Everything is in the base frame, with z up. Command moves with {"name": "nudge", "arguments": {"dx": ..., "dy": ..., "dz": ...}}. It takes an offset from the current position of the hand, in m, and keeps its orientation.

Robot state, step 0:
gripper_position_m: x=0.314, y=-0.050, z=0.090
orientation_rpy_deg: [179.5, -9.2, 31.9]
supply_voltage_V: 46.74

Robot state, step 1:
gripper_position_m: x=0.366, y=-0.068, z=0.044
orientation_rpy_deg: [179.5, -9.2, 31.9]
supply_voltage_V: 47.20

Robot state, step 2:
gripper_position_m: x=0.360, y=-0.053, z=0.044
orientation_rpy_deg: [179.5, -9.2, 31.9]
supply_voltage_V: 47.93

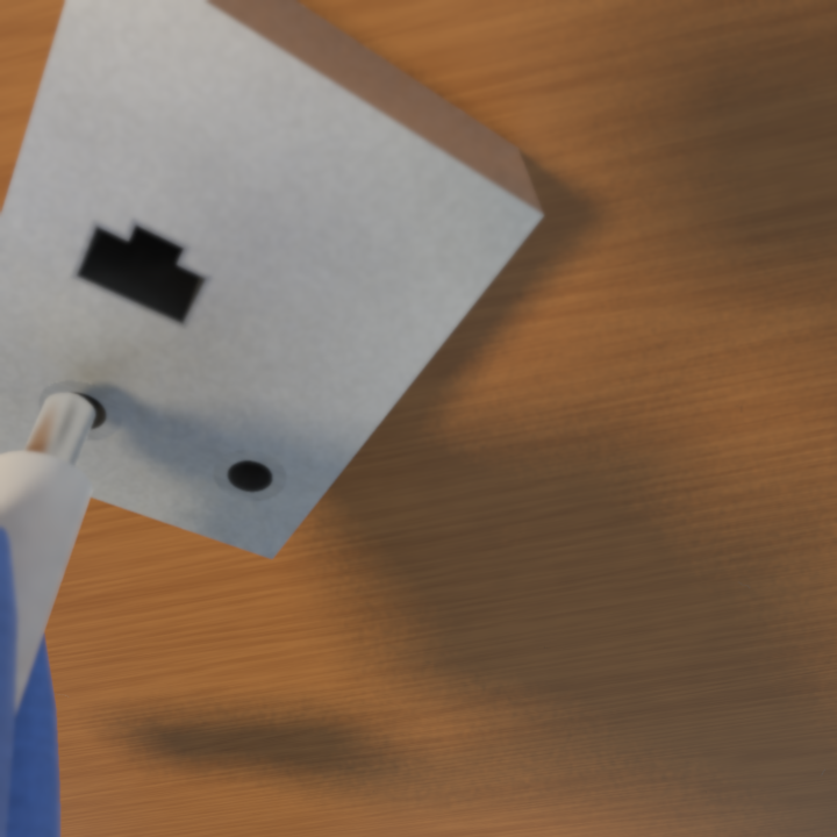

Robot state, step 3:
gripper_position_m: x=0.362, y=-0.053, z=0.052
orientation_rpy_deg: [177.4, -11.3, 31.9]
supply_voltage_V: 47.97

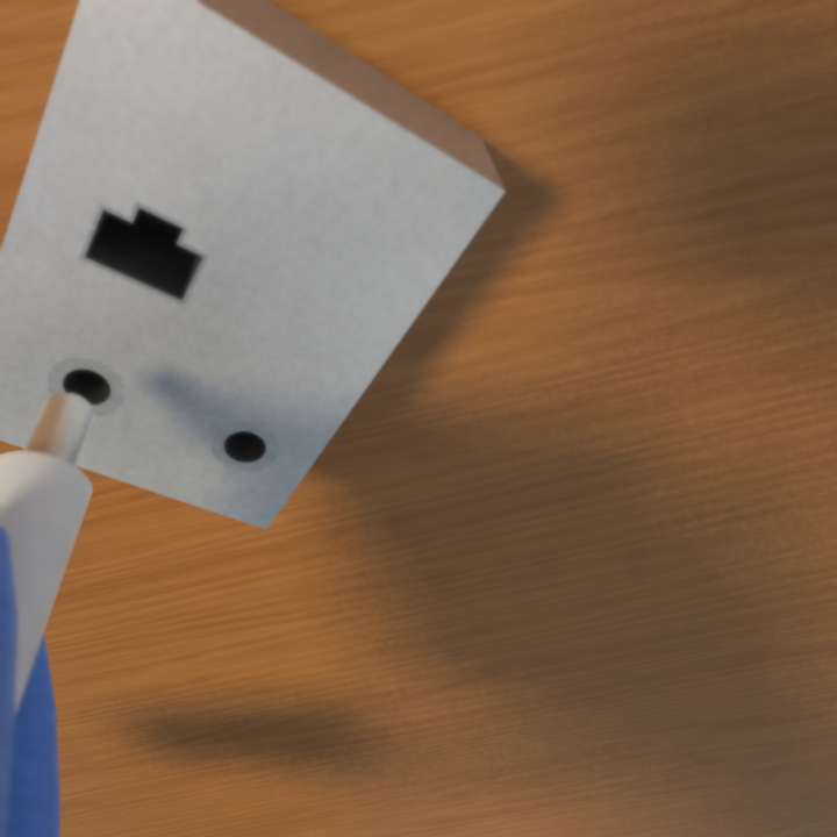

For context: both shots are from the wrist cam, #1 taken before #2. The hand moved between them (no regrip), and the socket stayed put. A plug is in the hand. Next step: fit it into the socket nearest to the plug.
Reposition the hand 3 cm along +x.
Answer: {"name": "nudge", "arguments": {"dx": 0.030, "dy": 0.000, "dz": 0.000}}
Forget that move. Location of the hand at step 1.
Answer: x=0.366, y=-0.068, z=0.044
